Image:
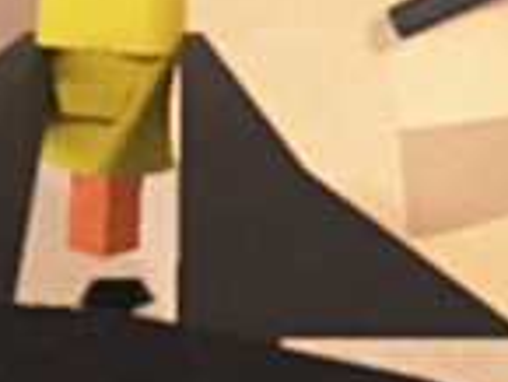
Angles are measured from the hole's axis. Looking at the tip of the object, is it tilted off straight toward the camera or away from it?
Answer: Toward
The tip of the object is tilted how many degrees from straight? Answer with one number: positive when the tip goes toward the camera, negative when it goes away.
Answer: +9.4°
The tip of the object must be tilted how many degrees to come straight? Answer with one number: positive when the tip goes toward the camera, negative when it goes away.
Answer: -9.4°
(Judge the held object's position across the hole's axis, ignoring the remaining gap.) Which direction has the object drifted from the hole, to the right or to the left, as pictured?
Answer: It has drifted to the left.
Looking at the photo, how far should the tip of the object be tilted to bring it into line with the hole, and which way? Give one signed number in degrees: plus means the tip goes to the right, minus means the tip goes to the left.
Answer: 3.1°
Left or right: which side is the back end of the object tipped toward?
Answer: Right
